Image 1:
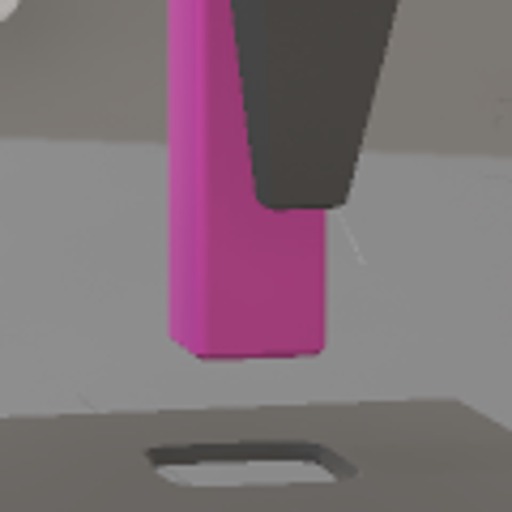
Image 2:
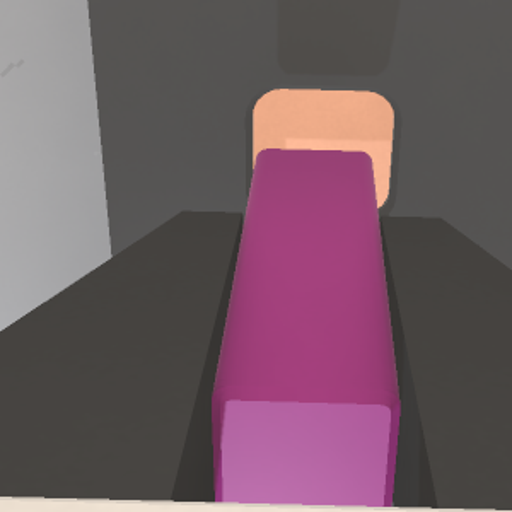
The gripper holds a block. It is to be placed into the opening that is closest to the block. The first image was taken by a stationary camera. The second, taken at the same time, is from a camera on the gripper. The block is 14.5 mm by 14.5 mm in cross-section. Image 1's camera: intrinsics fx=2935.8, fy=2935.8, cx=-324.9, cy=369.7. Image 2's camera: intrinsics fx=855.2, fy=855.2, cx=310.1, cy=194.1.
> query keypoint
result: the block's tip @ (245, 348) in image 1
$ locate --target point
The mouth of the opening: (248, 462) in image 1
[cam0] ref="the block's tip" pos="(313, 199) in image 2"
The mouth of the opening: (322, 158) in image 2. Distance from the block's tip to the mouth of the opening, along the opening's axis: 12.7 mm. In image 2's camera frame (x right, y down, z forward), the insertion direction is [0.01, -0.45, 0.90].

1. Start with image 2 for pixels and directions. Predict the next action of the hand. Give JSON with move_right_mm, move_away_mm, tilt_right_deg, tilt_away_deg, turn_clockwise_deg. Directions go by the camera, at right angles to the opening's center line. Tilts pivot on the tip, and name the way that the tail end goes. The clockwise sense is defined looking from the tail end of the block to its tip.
{"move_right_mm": 1.1, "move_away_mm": -0.1, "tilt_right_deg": 0, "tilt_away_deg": 0, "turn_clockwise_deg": 0}
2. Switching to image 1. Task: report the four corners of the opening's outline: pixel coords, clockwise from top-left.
(141, 448), (311, 441), (362, 477), (182, 485)
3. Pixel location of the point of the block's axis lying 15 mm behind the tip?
(246, 214)
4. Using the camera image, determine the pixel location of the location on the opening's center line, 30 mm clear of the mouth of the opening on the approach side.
(250, 195)
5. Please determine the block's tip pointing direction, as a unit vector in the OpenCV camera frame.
[0.03, 0.98, 0.18]
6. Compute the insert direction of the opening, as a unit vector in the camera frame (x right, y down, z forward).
[0.03, 0.98, 0.18]
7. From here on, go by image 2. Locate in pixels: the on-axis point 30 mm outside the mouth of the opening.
(321, 270)
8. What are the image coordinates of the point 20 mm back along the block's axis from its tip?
(310, 283)
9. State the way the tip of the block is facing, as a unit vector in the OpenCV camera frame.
[0.02, -0.45, 0.90]
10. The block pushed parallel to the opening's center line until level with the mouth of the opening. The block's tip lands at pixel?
(314, 159)
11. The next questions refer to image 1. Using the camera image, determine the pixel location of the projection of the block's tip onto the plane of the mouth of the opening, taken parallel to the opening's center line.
(245, 460)
